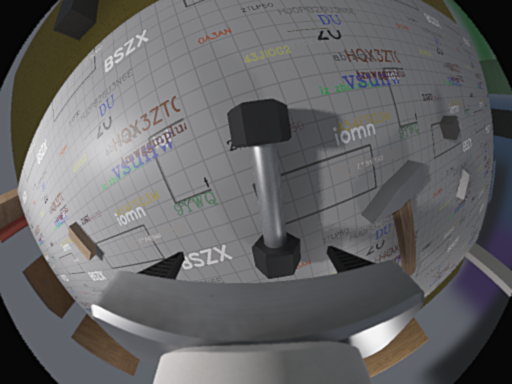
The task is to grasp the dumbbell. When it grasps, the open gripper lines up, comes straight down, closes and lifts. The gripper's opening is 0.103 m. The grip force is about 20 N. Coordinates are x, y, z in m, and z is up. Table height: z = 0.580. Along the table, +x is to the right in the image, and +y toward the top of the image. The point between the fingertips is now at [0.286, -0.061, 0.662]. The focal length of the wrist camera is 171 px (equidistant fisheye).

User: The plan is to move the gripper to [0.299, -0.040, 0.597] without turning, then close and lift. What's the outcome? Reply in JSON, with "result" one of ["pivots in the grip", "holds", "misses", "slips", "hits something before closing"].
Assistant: {"result": "holds"}

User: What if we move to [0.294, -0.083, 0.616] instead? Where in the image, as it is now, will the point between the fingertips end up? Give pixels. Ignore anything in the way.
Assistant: [262, 244]

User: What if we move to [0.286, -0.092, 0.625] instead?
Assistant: [254, 256]
